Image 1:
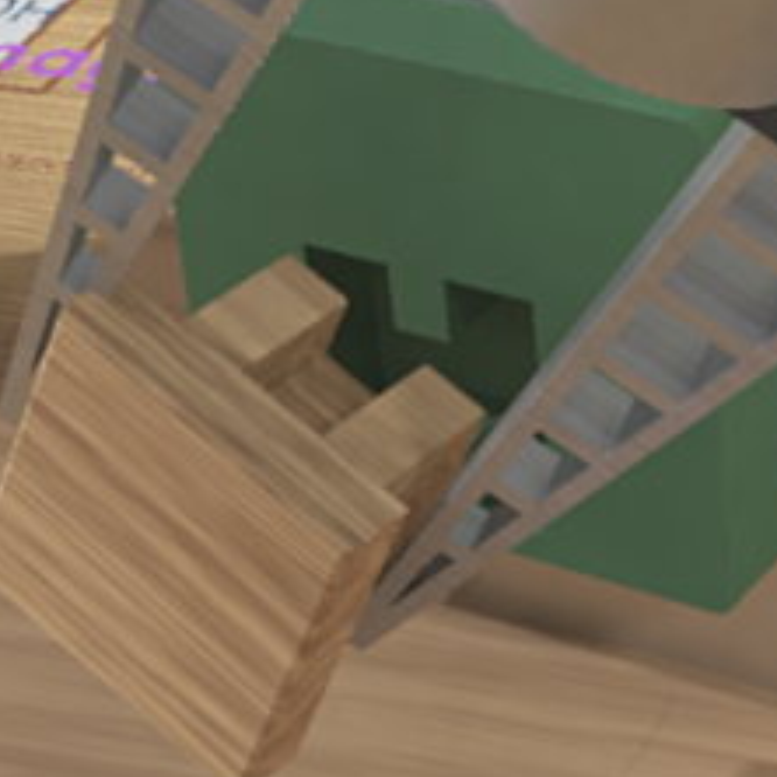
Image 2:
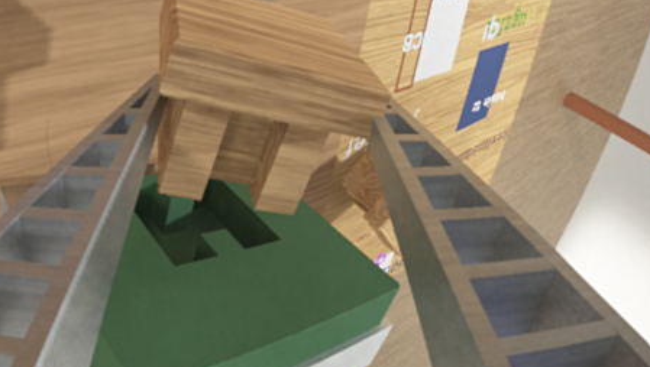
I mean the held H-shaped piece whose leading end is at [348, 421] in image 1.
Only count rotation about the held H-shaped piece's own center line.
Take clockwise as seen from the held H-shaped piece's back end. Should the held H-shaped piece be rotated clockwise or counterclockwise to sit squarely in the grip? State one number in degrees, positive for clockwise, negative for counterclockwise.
10
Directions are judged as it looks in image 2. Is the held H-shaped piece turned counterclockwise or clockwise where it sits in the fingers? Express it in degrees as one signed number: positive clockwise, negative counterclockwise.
-10
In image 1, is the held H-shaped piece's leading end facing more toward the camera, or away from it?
away
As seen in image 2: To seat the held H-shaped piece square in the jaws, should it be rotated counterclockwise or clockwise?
clockwise
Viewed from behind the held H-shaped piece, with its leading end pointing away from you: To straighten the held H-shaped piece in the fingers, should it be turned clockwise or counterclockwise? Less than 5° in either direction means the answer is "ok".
clockwise
